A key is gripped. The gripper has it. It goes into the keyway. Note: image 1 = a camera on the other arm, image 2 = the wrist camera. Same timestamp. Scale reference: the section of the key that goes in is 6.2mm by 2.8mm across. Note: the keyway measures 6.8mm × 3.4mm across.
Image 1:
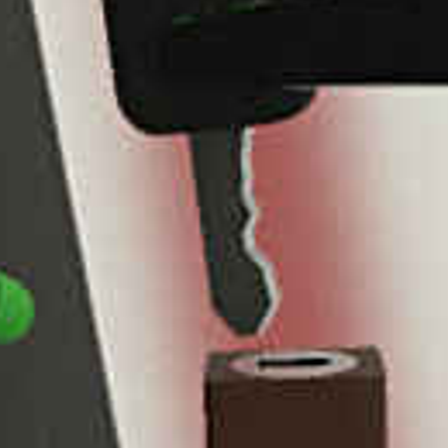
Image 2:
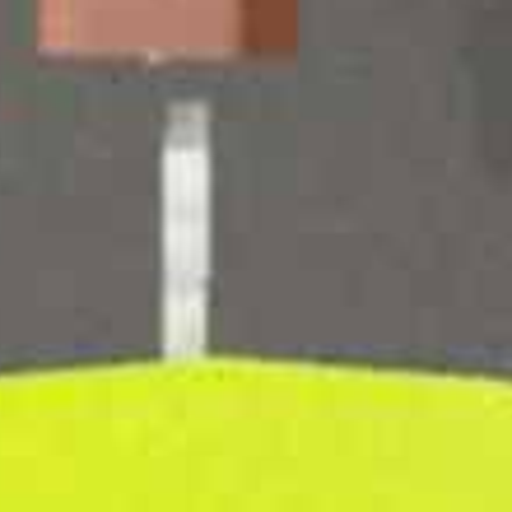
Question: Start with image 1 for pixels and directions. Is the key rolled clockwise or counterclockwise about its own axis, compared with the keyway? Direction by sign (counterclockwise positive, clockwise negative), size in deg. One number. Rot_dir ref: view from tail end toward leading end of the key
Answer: -17

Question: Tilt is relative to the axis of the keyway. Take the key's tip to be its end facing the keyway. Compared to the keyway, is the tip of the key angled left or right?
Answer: Right.

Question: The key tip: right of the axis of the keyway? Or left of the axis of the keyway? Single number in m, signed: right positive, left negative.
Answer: -0.0040
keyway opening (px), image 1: (294, 363)
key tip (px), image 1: (251, 333)
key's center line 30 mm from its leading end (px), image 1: (208, 19)
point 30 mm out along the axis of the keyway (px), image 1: (285, 49)
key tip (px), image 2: (187, 100)
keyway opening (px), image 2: (172, 56)
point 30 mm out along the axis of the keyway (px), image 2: (160, 503)
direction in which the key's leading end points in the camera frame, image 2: [0.01, -0.99, -0.13]
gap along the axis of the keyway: 0.0030 m
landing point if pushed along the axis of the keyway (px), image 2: (188, 56)
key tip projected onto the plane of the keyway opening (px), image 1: (252, 364)
